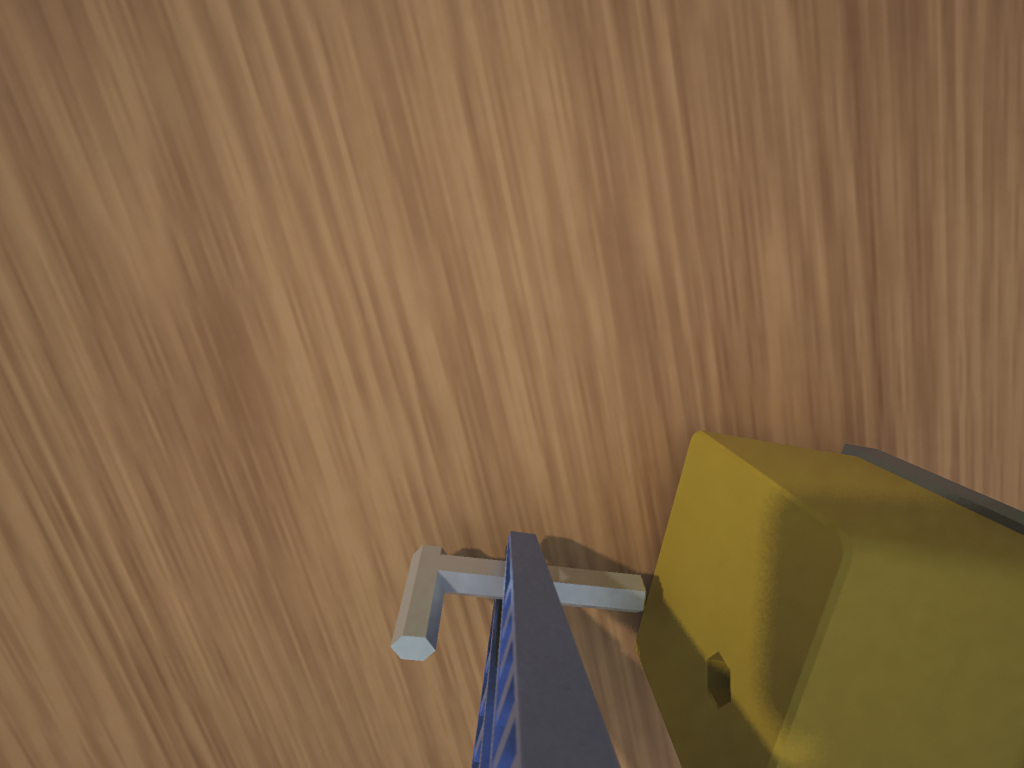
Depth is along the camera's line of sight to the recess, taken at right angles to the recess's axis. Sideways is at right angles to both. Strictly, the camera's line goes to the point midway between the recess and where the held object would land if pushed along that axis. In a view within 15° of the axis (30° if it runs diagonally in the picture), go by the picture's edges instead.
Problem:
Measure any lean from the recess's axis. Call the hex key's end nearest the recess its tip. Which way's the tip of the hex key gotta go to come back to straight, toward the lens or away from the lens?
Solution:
Away
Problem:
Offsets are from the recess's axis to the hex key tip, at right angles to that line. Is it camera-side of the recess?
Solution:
No.
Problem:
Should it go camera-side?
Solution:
Yes.
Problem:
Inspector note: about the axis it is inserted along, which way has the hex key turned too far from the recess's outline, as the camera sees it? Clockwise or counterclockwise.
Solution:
clockwise
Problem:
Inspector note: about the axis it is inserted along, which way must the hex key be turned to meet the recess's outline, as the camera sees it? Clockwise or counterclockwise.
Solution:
counterclockwise
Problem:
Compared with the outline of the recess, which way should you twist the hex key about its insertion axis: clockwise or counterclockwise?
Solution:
Twist it counterclockwise.
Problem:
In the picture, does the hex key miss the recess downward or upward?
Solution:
It misses upward in the picture.
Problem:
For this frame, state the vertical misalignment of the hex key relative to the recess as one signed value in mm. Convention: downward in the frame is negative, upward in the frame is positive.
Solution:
+11 mm
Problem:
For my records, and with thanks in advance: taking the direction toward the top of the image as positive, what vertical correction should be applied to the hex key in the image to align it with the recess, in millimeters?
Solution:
-11 mm
